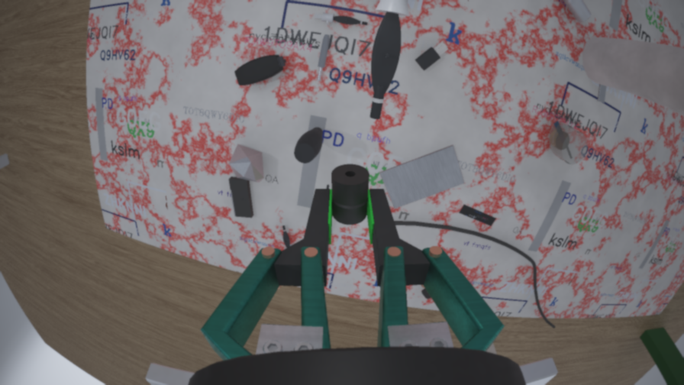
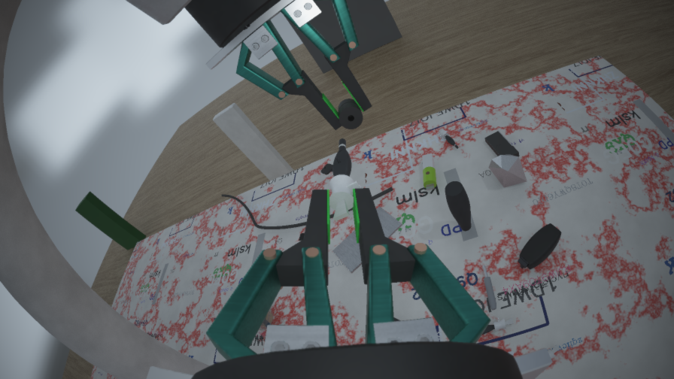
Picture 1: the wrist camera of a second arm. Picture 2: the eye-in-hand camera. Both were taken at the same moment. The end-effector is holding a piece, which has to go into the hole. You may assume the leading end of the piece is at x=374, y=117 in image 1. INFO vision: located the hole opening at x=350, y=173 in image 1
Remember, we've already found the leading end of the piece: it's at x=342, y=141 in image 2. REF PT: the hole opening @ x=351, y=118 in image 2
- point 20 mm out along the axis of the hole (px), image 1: x=350, y=132
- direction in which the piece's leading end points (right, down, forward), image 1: [-0.13, 0.85, 0.52]
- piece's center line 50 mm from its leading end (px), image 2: x=341, y=195
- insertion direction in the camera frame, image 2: [-0.03, -0.53, 0.85]
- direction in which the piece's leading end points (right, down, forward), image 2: [0.02, -0.65, 0.76]
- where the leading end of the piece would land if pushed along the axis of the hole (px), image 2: x=340, y=127
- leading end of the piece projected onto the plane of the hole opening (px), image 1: x=371, y=172
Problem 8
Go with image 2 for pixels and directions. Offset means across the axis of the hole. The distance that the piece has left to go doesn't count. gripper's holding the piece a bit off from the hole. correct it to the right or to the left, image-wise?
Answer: to the right
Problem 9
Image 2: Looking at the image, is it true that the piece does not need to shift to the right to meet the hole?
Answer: No
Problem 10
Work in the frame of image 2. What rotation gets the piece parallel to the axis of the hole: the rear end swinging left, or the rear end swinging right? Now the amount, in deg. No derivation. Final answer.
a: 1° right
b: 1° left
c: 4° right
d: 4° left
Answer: c
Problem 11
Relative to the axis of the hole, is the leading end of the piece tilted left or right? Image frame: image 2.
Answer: right
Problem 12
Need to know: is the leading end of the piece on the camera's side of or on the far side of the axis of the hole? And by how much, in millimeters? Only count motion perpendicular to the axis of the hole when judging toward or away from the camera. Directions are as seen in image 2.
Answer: far side, 5.2 mm
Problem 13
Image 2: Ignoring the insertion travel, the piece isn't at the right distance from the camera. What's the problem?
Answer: It's too far from the camera.
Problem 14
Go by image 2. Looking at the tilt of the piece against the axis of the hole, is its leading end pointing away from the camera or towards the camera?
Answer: towards
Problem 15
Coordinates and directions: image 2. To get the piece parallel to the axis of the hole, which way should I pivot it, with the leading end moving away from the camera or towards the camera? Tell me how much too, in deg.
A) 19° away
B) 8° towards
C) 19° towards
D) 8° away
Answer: D
